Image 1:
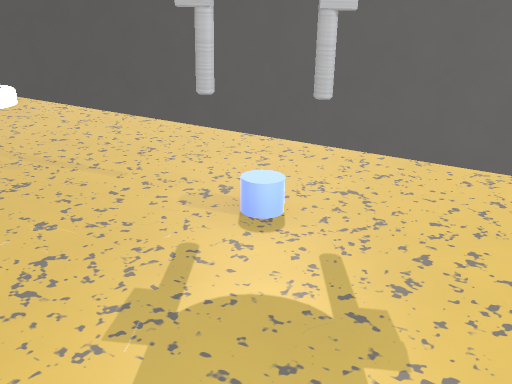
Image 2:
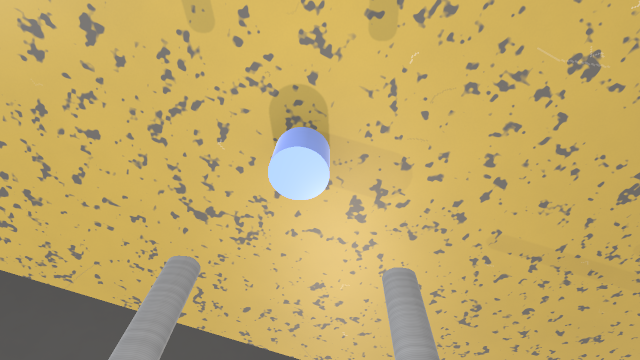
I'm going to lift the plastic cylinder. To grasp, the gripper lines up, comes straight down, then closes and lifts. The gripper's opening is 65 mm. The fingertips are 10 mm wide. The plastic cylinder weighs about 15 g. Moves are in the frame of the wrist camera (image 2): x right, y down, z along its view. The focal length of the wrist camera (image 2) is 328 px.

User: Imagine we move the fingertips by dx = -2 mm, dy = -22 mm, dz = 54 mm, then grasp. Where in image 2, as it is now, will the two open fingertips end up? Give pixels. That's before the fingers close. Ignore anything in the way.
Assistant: (234, 195) and (358, 201)

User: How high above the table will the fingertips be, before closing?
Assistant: 18 mm

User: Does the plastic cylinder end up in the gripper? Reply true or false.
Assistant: false

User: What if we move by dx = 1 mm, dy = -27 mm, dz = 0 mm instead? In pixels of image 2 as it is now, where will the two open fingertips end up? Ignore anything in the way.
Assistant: (205, 189) and (385, 199)

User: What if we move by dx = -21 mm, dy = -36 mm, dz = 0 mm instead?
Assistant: (142, 164) and (322, 173)

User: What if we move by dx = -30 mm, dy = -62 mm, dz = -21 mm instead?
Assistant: (77, 73) and (294, 83)

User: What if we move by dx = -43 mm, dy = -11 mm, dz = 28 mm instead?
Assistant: (129, 224) and (274, 232)

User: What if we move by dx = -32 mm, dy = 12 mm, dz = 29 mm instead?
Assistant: (154, 274) and (298, 282)

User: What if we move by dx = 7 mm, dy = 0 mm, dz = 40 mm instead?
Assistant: (245, 243) and (380, 250)

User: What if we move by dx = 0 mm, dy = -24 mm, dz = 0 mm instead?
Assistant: (201, 197) and (381, 206)
